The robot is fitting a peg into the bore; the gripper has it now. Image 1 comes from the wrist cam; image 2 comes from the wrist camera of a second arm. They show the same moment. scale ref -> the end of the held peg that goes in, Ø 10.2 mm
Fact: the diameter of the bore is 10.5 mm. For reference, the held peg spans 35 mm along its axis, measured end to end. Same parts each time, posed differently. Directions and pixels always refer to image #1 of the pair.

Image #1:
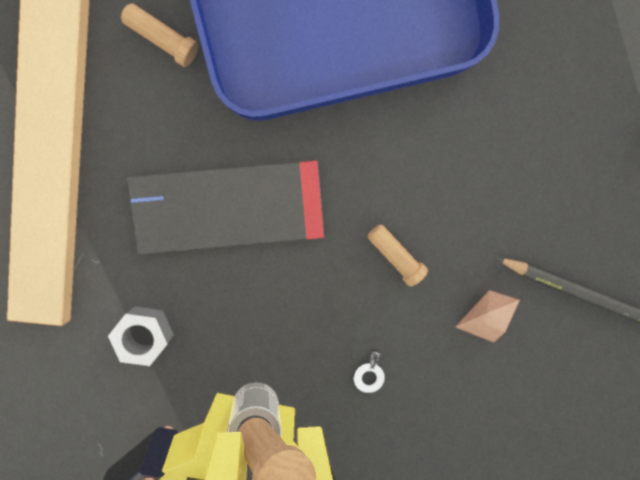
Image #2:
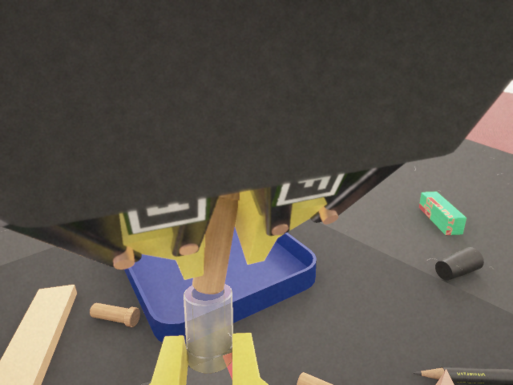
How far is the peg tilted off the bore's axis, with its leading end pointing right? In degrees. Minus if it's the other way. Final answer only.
-12
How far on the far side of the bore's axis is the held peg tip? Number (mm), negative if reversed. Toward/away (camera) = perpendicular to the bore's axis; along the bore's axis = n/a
0.1
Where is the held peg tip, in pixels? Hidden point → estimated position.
(254, 435)

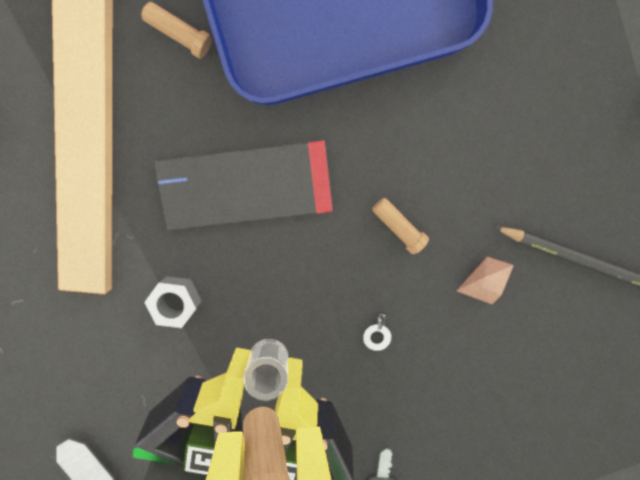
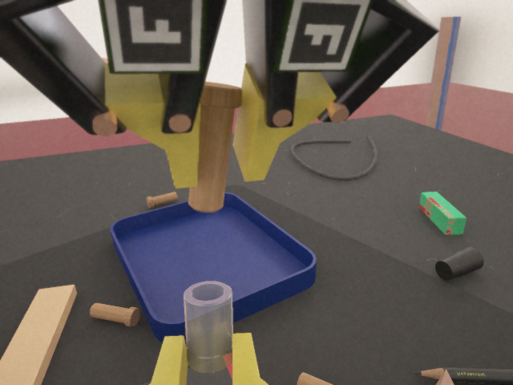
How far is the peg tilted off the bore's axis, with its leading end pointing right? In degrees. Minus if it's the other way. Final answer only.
-8
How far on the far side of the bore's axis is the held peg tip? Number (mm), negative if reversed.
2.0
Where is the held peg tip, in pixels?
(261, 421)
